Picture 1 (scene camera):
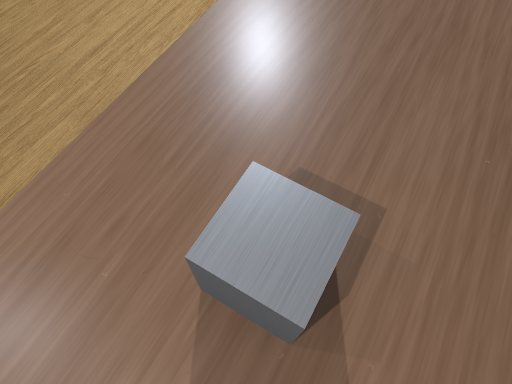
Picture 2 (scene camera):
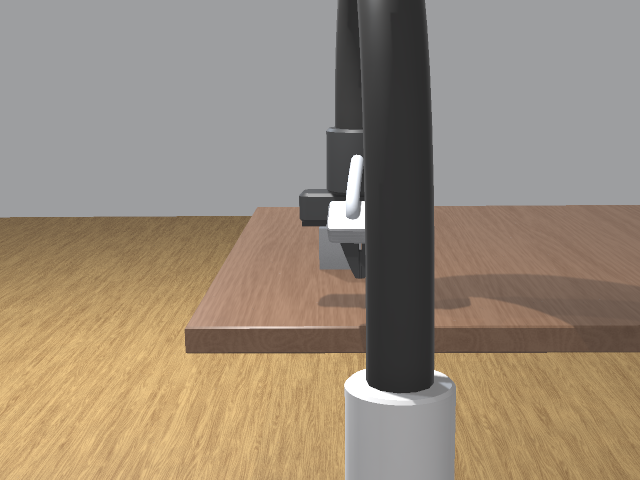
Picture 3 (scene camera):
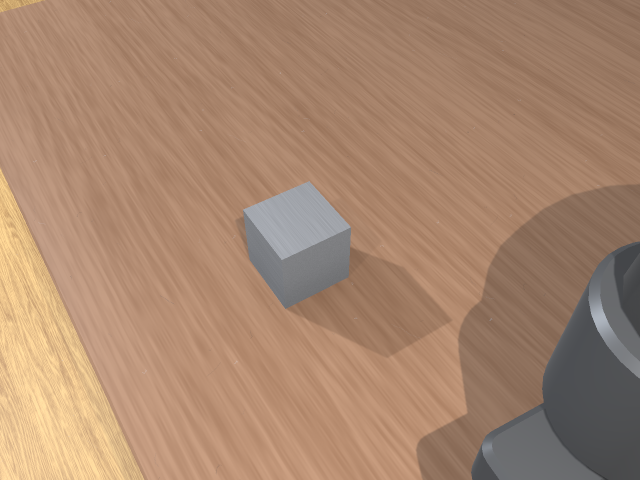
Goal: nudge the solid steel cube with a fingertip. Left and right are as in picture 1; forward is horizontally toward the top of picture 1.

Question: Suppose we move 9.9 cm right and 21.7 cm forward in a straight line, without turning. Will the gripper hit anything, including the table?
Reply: Yes.
